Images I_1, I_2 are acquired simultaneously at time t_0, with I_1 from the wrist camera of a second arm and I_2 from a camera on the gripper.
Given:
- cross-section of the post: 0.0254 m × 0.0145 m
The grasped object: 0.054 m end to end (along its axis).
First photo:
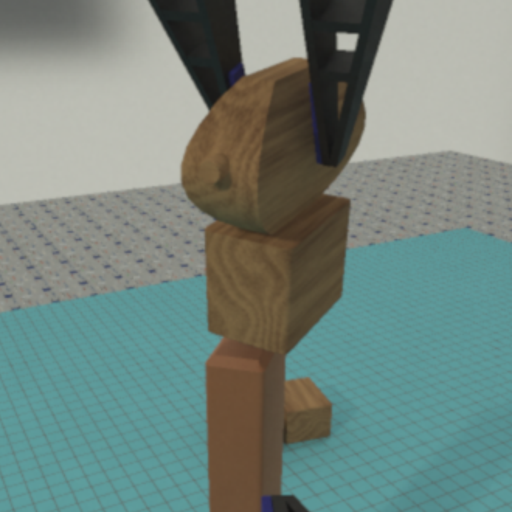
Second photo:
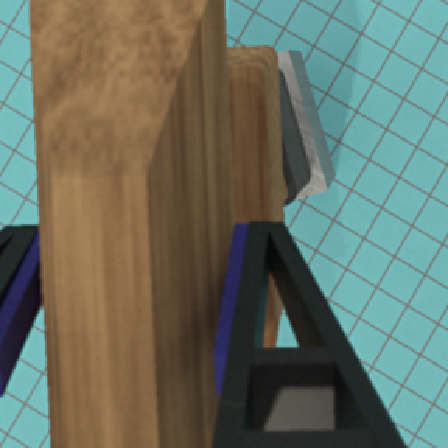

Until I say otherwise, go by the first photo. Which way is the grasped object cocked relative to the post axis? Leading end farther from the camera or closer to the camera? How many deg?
farther, 7°

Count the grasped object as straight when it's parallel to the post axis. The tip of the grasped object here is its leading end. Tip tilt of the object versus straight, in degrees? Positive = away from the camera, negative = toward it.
+7°

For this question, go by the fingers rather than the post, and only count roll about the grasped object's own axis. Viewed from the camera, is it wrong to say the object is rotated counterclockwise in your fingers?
No

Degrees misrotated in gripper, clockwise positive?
-2°

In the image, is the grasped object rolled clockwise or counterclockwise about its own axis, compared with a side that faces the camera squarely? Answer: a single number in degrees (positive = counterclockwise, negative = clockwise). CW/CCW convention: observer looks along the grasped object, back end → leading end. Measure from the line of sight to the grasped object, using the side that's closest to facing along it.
-26

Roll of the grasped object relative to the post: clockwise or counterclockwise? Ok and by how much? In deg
clockwise, 14°

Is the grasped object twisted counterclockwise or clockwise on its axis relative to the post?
clockwise

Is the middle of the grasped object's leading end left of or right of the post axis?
right

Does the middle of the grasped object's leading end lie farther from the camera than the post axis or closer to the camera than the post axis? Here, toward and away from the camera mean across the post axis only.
closer

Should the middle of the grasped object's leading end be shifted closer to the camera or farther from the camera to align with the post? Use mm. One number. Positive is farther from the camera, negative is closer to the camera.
1
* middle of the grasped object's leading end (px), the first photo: [277, 312]
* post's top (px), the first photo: [247, 338]
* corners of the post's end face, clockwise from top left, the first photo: [238, 318], [280, 322], [258, 360], [212, 354]
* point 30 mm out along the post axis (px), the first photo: [248, 216]
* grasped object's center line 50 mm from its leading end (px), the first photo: [284, 91]
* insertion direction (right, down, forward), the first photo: [0.01, 0.89, 0.45]
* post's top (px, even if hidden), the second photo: [163, 183]
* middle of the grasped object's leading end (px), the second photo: [202, 170]
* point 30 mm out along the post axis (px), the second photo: [97, 216]
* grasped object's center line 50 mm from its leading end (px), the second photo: [118, 303]
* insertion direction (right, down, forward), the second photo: [0.04, 0.05, 1.00]
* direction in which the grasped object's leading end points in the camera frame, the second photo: [-0.02, -0.05, 1.00]
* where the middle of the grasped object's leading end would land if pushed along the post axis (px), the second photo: [212, 165]
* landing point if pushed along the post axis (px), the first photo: [276, 340]

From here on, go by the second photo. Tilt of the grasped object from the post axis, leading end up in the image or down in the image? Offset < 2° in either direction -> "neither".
up

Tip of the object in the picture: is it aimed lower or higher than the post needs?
higher
